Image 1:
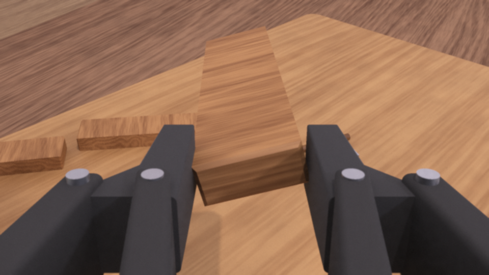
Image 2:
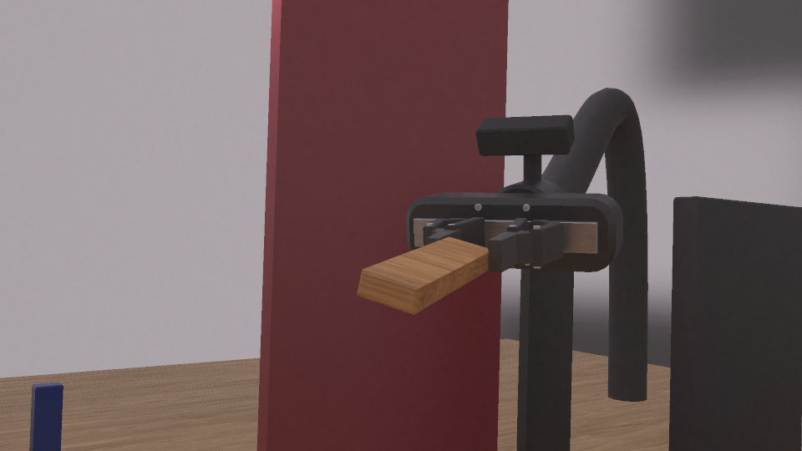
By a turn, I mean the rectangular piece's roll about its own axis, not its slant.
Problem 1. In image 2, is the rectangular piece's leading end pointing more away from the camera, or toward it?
Toward
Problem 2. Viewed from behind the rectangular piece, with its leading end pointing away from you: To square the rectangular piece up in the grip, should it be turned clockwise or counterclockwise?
Clockwise
